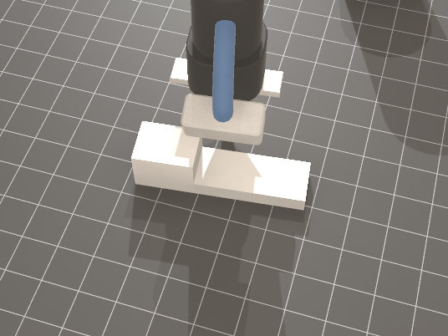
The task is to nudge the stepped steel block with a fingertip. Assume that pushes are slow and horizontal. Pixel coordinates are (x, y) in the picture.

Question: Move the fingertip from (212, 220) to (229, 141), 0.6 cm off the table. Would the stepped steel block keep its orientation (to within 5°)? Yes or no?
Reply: No
